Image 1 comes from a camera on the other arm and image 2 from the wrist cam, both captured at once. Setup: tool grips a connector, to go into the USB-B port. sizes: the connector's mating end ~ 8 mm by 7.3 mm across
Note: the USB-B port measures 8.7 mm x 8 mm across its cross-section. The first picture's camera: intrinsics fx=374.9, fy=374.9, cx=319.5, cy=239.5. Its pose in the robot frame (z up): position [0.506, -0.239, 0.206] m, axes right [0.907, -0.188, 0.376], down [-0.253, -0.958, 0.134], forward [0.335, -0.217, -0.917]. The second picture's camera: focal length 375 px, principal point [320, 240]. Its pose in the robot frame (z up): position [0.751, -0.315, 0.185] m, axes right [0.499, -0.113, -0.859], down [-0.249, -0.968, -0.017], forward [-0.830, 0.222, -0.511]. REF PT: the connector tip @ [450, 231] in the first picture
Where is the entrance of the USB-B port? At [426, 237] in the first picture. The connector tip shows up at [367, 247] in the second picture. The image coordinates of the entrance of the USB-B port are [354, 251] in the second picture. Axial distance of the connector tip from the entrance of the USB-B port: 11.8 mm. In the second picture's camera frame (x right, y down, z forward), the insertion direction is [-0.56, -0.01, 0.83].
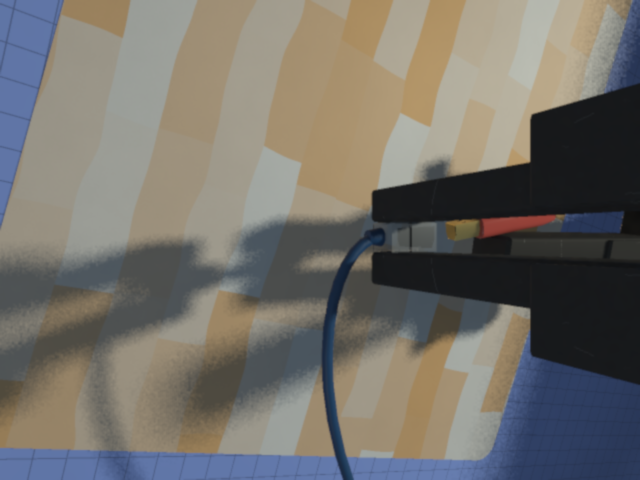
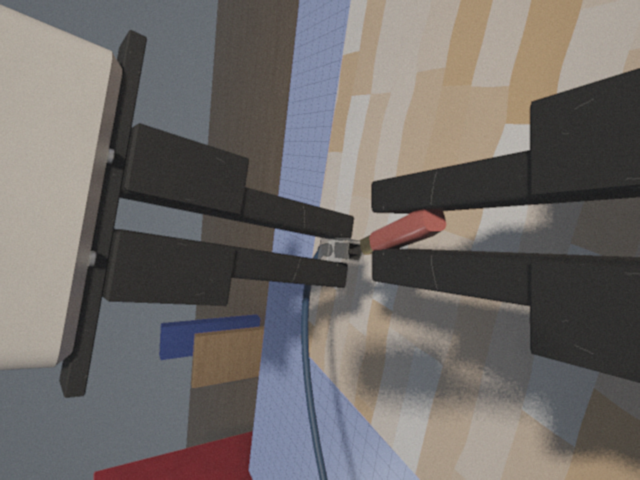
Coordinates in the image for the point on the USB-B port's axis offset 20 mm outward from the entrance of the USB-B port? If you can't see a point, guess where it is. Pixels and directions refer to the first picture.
[460, 237]
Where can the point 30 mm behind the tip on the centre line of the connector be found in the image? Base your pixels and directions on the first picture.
[509, 219]
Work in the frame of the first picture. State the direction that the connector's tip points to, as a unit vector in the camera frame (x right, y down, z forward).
[-0.97, 0.19, -0.18]
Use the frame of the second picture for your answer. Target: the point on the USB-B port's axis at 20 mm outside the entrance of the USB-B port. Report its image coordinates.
[382, 253]
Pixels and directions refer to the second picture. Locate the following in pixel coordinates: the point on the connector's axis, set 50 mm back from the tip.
[434, 219]
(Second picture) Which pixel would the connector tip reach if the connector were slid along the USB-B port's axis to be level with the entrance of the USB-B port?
[352, 246]
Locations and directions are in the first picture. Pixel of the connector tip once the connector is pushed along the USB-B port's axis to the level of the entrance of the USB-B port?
[429, 231]
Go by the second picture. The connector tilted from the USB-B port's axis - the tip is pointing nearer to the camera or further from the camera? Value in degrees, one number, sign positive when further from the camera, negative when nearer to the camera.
14
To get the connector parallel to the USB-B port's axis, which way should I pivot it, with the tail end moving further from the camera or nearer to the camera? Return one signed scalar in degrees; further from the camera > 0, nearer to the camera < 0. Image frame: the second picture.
14
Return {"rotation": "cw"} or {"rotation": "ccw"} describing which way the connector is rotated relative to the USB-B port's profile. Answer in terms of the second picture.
{"rotation": "ccw"}
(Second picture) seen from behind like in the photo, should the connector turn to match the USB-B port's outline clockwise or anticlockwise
clockwise
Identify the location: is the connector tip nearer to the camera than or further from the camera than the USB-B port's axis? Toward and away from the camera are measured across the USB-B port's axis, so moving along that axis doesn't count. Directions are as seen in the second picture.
Nearer
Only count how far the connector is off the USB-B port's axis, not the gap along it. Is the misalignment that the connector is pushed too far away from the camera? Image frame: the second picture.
No
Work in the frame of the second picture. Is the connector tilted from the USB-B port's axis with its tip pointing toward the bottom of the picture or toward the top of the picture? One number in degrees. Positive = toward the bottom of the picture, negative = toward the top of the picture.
12
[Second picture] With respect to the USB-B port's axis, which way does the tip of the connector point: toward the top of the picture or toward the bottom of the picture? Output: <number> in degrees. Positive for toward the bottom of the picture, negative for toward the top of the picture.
12
